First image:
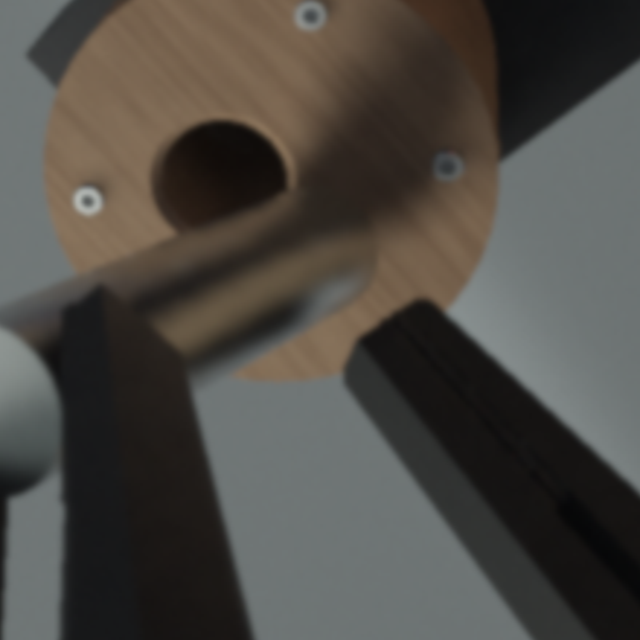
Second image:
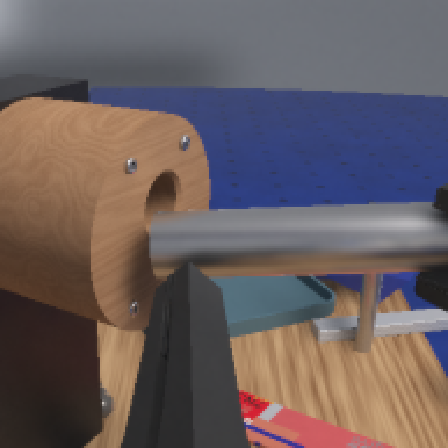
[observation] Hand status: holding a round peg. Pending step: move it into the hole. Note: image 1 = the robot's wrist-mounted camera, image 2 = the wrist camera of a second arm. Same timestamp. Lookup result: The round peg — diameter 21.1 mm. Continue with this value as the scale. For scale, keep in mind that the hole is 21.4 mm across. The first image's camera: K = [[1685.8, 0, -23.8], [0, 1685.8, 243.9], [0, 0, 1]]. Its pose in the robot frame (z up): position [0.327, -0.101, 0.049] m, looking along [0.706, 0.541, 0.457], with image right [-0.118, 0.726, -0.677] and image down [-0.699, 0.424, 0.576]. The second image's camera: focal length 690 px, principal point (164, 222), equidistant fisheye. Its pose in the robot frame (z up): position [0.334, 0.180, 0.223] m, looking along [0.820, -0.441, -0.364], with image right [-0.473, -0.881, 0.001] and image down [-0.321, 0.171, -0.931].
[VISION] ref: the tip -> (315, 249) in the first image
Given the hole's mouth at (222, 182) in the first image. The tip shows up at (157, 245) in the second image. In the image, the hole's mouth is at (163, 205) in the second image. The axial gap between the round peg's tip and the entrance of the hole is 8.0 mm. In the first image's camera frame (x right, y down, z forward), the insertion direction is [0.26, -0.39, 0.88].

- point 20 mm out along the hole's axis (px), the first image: (205, 229)
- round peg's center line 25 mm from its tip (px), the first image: (249, 281)
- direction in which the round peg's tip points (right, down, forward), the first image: [0.56, -0.19, 0.81]
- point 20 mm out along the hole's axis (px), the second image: (216, 216)
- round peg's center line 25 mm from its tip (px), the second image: (235, 242)
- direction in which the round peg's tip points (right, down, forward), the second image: [-0.97, 0.03, 0.23]
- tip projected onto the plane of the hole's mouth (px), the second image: (136, 239)
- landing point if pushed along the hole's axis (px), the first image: (319, 231)

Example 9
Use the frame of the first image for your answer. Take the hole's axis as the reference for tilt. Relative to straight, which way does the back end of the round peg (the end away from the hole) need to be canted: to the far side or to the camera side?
Far side

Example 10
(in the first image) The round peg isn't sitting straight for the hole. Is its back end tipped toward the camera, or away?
Toward

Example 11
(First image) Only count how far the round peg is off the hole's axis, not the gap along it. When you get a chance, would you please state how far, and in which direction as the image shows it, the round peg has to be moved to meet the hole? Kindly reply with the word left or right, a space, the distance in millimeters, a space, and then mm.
left 17.5 mm

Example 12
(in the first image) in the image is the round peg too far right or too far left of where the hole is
too far right

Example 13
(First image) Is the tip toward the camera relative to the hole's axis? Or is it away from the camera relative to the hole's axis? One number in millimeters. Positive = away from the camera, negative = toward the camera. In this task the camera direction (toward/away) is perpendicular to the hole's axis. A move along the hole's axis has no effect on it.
3.7

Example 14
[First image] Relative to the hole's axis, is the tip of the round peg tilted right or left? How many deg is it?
right, 20 degrees

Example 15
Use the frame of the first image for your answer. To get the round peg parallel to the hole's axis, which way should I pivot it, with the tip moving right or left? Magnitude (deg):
left, 20 degrees

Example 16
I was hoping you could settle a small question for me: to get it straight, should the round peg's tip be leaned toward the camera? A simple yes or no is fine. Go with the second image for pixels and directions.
No
